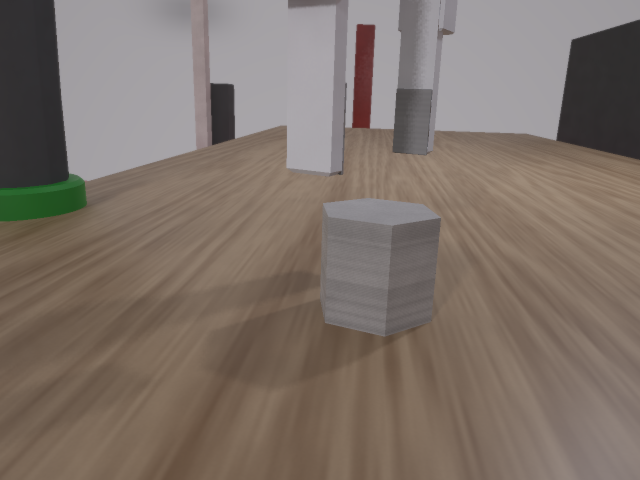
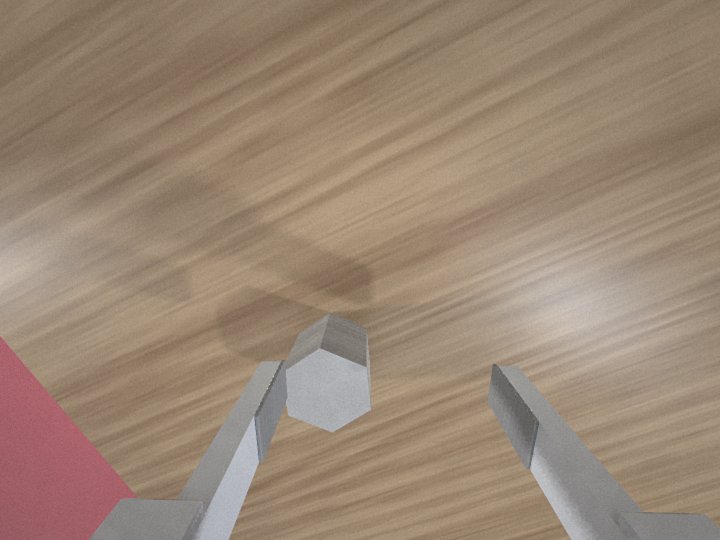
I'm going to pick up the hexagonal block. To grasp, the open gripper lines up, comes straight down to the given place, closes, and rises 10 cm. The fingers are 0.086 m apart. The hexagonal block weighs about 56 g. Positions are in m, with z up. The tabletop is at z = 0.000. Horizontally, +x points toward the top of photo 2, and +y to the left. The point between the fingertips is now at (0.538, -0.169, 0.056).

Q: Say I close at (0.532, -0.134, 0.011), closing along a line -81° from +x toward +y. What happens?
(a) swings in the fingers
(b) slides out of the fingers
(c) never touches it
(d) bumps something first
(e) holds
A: e
